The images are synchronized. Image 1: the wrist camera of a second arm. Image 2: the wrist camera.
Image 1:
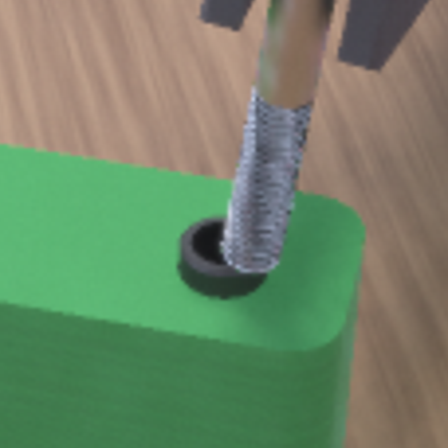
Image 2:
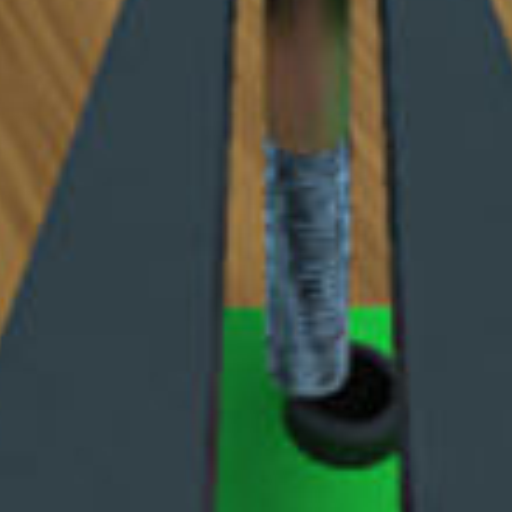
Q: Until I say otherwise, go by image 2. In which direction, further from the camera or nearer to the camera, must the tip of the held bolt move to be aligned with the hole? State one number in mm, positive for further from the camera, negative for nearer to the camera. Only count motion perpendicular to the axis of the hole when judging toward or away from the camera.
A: -1
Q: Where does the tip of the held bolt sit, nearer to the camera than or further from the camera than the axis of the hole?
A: further
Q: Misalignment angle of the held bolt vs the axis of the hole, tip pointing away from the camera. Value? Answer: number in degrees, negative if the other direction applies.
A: -1.3
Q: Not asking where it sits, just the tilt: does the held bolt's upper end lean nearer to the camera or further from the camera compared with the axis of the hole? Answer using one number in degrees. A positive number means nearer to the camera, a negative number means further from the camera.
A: -1.3
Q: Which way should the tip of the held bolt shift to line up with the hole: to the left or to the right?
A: right
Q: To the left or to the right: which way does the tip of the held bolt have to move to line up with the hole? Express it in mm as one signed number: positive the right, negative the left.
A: 3
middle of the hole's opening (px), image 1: (223, 243)
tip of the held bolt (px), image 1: (251, 253)
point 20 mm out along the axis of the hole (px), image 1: (232, 89)
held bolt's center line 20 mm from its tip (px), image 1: (280, 109)
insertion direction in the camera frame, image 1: [0.03, 0.77, 0.64]
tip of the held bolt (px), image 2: (307, 366)
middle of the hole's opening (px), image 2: (349, 386)
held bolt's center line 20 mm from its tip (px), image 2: (307, 157)
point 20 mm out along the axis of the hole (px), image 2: (383, 186)
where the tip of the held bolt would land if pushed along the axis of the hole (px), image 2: (306, 371)
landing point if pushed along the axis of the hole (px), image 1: (250, 256)
